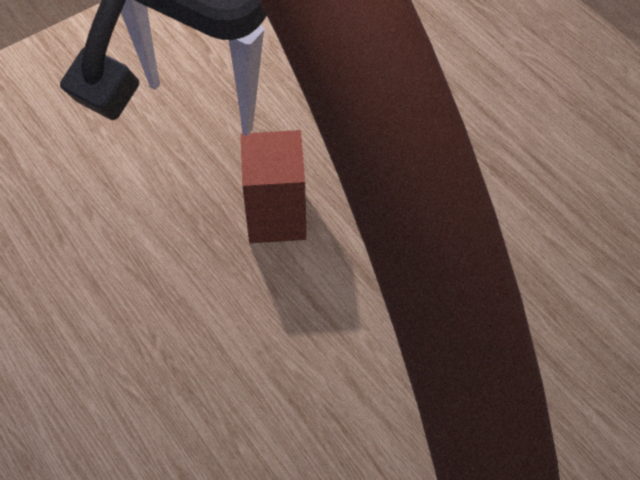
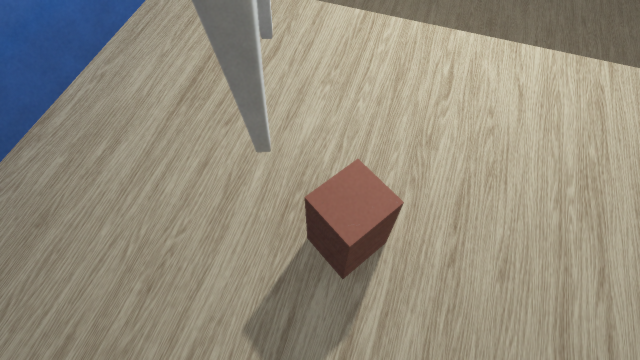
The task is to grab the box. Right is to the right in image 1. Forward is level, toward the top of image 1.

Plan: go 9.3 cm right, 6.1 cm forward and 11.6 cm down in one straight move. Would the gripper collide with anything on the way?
No
